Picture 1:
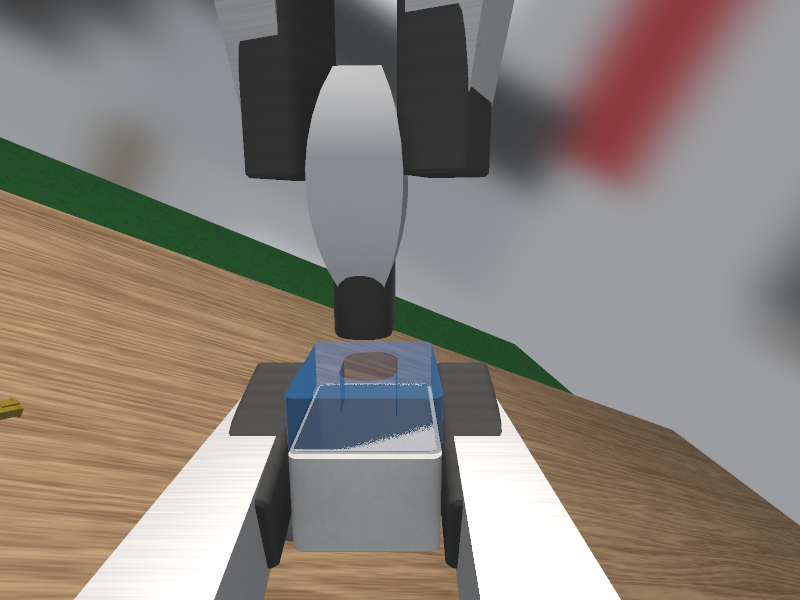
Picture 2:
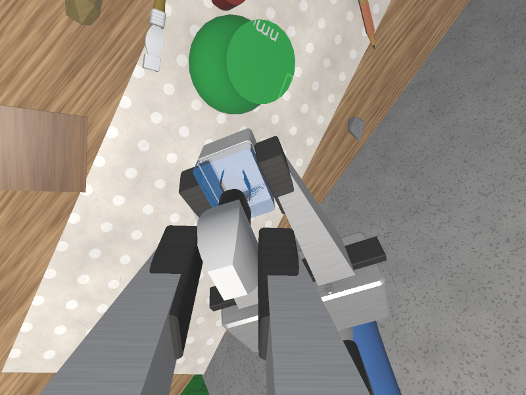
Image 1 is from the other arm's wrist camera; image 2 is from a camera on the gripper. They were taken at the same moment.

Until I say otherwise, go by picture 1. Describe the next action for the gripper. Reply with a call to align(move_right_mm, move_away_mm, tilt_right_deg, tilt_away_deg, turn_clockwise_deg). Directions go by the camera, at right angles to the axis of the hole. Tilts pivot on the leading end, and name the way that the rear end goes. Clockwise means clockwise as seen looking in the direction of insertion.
align(0.4, 1.8, 0, 1, -3)
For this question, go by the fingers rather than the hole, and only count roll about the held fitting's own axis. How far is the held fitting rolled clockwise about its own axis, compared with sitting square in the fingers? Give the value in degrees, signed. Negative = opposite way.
-21.1
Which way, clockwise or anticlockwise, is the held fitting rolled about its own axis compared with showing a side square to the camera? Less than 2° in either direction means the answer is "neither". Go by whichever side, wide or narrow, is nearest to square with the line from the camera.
Clockwise
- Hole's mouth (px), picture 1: (369, 365)
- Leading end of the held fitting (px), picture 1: (366, 328)
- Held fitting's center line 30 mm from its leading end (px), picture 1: (363, 122)
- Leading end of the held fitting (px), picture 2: (235, 204)
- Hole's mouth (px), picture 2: (235, 190)
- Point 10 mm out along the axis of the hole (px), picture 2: (233, 205)
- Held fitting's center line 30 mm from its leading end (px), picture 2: (229, 265)
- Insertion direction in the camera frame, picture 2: [-0.02, -0.49, 0.87]
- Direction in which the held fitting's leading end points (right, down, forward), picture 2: [-0.03, -0.50, 0.87]
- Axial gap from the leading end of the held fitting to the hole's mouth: 7 mm
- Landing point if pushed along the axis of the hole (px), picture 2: (236, 195)
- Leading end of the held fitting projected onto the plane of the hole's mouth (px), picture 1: (366, 369)
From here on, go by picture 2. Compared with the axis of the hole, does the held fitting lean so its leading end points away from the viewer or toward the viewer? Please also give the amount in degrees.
Toward, 0.5°
